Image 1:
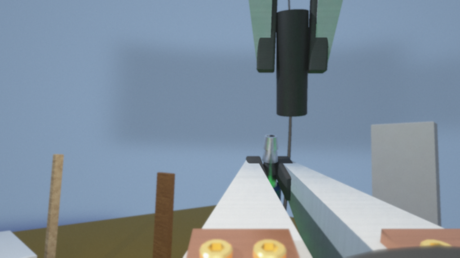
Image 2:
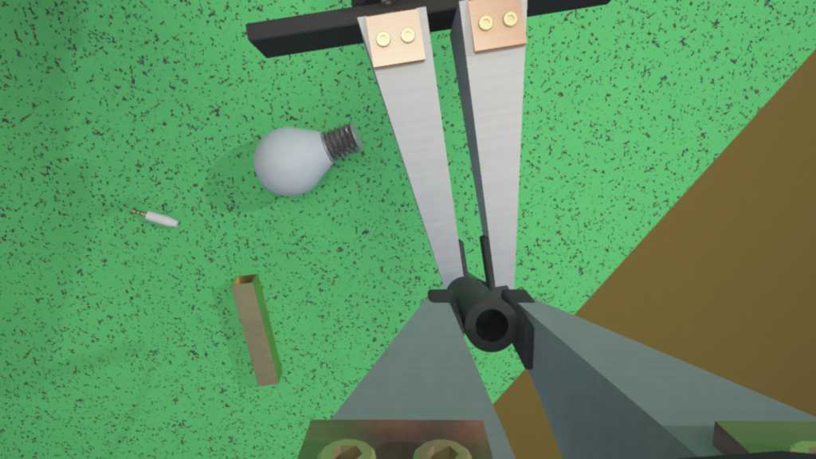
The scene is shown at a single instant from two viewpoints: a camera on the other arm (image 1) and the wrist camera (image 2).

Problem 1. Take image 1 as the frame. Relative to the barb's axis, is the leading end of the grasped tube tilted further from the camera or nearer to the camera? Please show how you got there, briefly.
If it were straight, the grasped tube would be seen about 78° from end-on
It's seen about 81° from end-on
Its rear end leans 81 - 78 = 3° further from the camera, so its leading end points nearer to the camera
Final answer: nearer
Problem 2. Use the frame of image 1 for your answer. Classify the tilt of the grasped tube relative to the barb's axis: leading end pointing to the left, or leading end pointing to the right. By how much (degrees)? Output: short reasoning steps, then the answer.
Leading end at [291, 114]
30 mm back along its center line: [292, 41]
If it were straight, that would be at [295, 41]
The difference has a component of 3.6 px to the left
At about 2.53 px/mm, that's 3.6 / 2.53 = 1.4 mm
Its rear end leans asin(1.4 / 30) = 3° that way, so its leading end points to the right
Final answer: right, 3°
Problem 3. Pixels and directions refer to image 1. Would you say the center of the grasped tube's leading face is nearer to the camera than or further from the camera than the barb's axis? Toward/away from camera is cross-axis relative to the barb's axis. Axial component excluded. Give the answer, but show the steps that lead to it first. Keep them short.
Leading end at [291, 114], barb at [271, 135]
Gap along the axis ≈ 11.1 mm
Pushed straight on, it lands at [290, 138]
Its miss has a component of 2.0 px nearer to the camera
Scale that way ≈ 0.65 px/mm
Offset = 2.0 / 0.65 = 3.1 mm
Final answer: nearer
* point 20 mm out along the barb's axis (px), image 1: [272, 92]
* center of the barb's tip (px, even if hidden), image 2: [486, 302]
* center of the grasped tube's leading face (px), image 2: [465, 296]
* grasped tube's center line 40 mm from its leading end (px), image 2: [490, 324]
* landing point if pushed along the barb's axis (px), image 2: [461, 292]
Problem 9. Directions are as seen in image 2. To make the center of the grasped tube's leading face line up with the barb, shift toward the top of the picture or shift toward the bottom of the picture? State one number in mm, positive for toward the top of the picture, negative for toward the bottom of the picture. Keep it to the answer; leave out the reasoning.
-3.3
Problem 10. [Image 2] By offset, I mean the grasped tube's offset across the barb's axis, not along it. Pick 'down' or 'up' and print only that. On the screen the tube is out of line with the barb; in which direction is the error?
up
